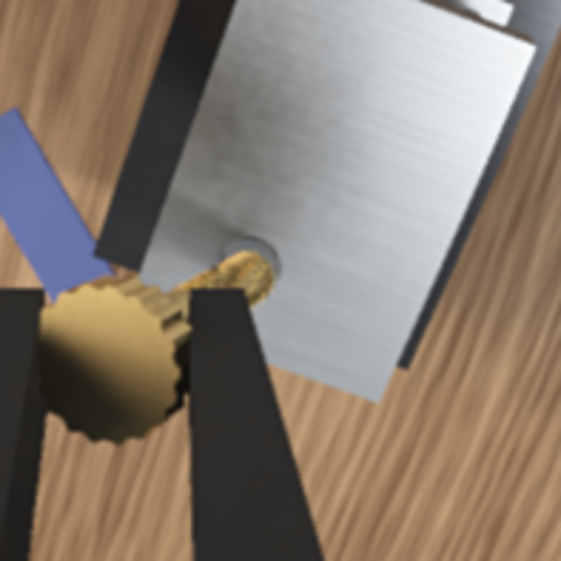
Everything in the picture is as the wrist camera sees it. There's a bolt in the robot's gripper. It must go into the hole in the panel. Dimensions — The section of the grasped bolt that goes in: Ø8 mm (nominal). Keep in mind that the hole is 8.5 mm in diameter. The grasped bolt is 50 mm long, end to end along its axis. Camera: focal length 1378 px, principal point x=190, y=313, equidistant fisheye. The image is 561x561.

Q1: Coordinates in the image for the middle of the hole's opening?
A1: x=247, y=268

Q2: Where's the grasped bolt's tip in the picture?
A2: x=250, y=277

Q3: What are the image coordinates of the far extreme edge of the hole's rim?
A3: x=241, y=293

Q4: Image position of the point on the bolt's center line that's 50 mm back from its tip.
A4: x=102, y=366

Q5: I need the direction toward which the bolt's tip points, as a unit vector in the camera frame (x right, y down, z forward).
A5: [0.38, -0.23, 0.90]

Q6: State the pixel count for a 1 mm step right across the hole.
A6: 6.6

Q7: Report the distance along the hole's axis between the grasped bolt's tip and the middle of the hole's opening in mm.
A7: 5.6 mm

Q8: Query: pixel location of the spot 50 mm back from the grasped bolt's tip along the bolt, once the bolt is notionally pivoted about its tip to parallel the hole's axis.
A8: x=215, y=442

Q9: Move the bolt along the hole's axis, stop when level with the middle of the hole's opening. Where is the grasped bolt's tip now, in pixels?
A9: x=253, y=263

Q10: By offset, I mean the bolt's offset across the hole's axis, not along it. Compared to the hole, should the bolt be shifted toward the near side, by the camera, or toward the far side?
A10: Toward the far side, 1.0 mm.

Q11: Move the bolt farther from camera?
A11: Yes

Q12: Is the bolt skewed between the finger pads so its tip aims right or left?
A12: Right

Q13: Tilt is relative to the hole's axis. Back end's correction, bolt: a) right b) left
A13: a

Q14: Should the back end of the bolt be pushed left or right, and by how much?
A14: Right, 17°

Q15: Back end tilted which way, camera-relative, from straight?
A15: Toward the camera.

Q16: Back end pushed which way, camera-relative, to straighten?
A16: Away from the camera.
